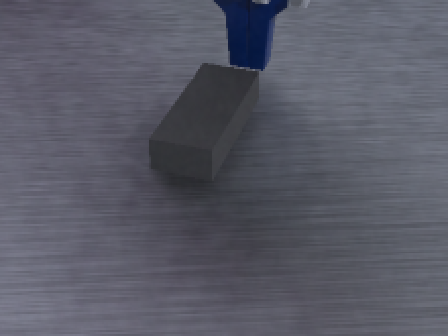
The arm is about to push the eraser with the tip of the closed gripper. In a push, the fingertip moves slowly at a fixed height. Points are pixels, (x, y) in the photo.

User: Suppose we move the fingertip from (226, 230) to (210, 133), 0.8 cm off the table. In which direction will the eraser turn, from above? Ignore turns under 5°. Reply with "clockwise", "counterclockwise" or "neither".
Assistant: neither
